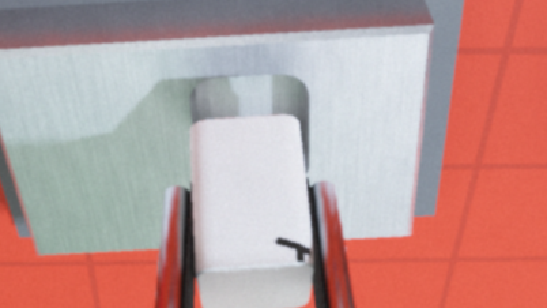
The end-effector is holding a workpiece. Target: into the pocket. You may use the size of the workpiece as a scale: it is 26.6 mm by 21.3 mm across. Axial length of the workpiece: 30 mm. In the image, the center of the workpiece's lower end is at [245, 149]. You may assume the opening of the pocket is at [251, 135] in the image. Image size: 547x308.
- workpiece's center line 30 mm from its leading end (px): [255, 289]
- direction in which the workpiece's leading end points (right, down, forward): [-0.07, -0.89, 0.46]
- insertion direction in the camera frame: [-0.02, -0.64, 0.77]
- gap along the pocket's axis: 11 mm
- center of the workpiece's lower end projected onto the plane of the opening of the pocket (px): [244, 116]
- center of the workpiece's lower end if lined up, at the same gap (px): [253, 168]
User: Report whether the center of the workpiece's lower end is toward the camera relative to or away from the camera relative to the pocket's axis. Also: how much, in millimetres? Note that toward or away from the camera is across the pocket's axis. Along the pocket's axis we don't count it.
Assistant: toward, 5 mm
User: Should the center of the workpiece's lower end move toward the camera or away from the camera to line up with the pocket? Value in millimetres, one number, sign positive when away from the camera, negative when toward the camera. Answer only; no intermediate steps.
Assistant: +5
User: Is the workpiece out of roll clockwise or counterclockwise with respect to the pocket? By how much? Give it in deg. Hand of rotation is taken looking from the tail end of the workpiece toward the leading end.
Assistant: clockwise, 1.4 degrees
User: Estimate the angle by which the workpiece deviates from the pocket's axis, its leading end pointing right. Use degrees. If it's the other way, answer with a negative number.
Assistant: -2.0
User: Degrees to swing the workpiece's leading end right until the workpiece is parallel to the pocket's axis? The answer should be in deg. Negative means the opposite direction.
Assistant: +2.0
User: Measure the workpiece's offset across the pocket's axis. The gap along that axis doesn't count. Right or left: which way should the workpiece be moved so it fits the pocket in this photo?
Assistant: right
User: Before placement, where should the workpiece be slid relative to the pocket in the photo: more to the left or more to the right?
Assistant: It should be slid more to the right.
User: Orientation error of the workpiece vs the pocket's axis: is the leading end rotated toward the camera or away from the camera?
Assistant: toward
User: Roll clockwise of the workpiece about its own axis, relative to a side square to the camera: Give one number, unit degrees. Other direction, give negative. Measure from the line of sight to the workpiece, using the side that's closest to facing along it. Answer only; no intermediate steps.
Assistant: +1.3
